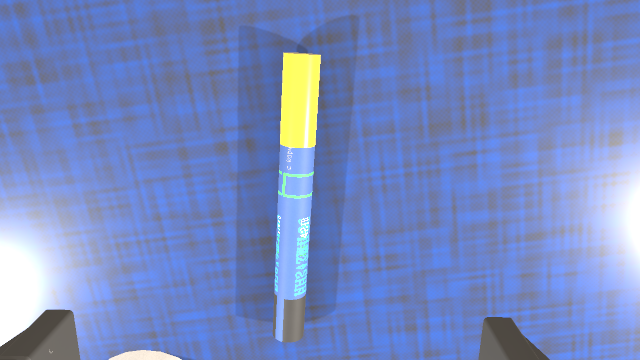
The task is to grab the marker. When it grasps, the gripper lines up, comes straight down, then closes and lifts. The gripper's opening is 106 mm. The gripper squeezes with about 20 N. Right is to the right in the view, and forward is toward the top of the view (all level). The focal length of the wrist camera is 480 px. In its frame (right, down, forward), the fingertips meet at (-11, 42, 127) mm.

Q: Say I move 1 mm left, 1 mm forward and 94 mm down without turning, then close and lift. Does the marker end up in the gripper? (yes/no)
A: no

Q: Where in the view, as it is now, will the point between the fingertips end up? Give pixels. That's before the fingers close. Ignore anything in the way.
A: (294, 211)
